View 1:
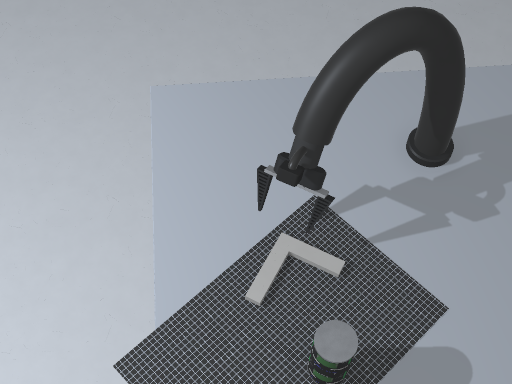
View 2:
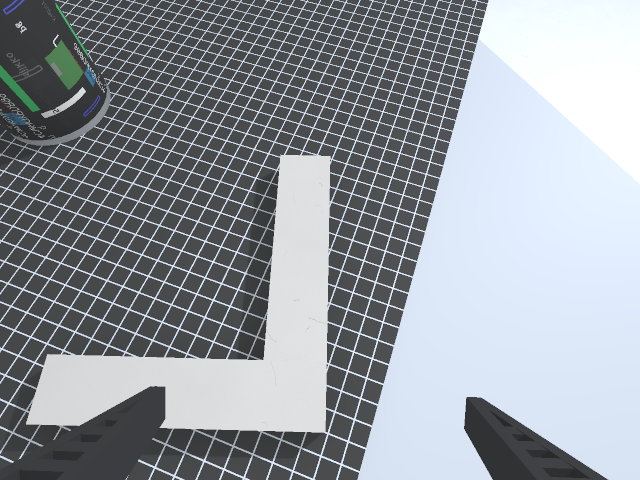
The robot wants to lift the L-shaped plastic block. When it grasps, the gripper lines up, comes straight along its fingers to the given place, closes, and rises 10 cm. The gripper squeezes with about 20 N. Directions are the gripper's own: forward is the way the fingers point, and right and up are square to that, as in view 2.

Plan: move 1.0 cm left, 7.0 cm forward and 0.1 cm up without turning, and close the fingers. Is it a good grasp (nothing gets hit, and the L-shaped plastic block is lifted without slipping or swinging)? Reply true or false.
true

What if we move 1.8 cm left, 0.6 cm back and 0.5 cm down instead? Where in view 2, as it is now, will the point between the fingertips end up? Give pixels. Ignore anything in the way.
(248, 434)

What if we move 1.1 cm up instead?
(316, 371)

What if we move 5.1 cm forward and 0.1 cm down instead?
(317, 345)

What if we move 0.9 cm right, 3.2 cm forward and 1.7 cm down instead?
(340, 407)
